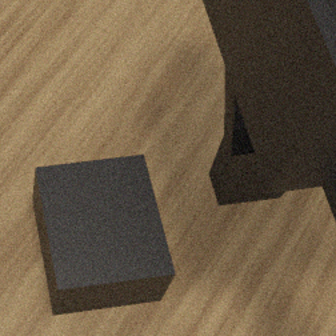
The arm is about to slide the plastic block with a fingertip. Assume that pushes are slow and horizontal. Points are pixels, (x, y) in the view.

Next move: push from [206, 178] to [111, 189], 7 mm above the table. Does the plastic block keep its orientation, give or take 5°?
No.
